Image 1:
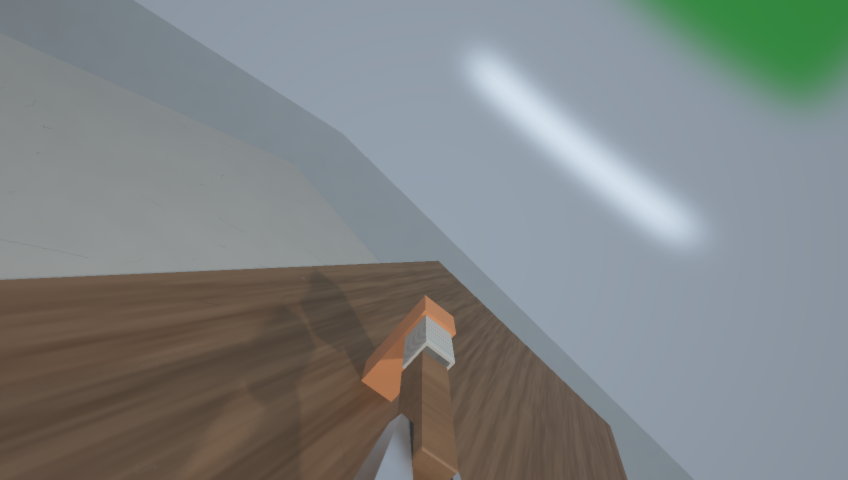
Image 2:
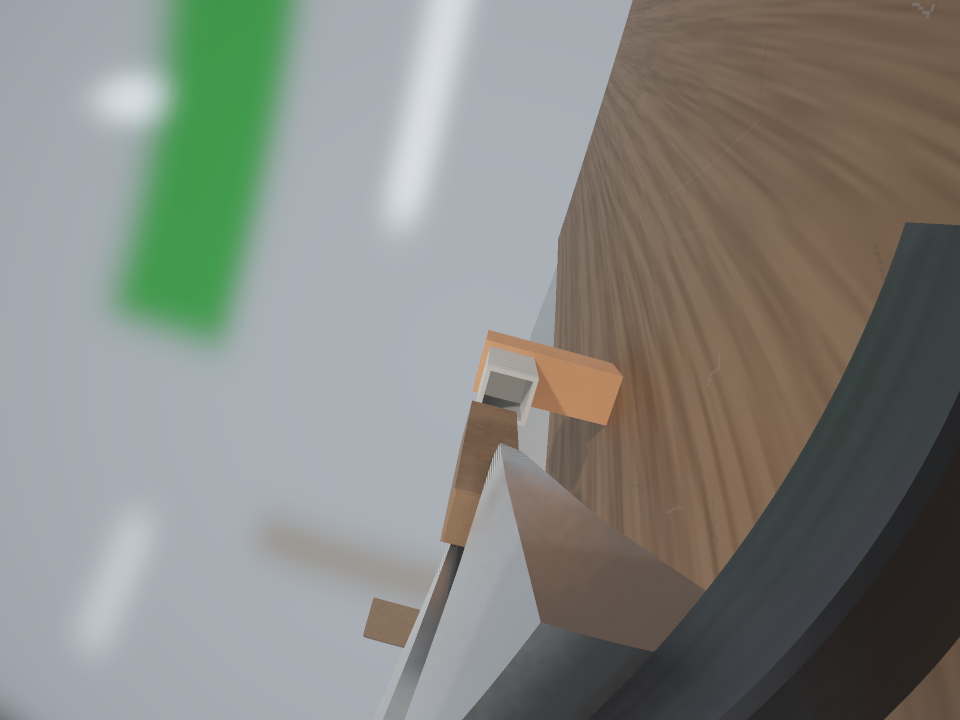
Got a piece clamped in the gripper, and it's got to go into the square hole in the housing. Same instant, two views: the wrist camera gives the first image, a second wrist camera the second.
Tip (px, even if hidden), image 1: (424, 369)
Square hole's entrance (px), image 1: (428, 365)
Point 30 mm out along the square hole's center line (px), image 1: (429, 415)
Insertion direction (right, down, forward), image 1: [0.00, -0.27, 0.96]
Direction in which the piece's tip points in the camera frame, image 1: [0.00, -0.27, 0.96]
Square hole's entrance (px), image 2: (506, 396)
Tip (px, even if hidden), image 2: (488, 426)
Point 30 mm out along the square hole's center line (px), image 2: (506, 437)
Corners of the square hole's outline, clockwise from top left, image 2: (490, 370), (533, 381), (521, 421), (479, 410)
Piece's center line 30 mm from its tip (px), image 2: (483, 479)
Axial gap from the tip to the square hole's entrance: 12.7 mm
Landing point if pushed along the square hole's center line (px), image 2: (490, 409)
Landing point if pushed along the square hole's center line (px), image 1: (424, 351)

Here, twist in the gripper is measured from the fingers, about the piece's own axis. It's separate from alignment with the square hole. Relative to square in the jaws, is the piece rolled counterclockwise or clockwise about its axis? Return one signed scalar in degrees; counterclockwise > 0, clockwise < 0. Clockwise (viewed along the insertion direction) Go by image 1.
9

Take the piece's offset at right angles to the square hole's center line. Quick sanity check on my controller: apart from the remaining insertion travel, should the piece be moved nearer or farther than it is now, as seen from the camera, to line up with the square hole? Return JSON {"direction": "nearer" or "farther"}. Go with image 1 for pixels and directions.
{"direction": "farther"}

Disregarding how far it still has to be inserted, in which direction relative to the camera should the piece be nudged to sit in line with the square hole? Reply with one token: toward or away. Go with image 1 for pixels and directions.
away

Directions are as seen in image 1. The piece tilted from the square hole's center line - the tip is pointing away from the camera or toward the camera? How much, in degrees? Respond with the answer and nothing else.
0°
